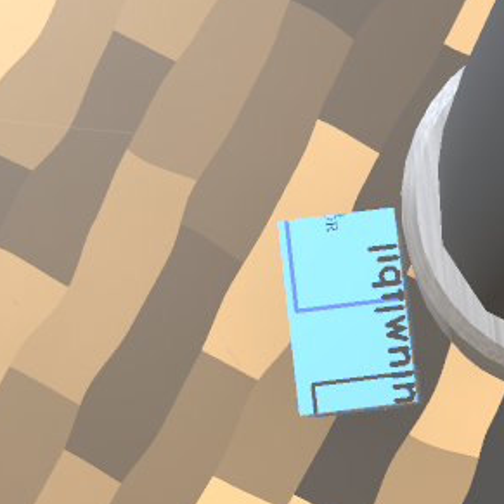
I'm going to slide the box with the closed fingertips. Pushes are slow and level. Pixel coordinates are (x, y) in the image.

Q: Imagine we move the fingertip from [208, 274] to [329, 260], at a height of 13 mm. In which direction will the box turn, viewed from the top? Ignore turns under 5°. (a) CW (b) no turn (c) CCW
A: a
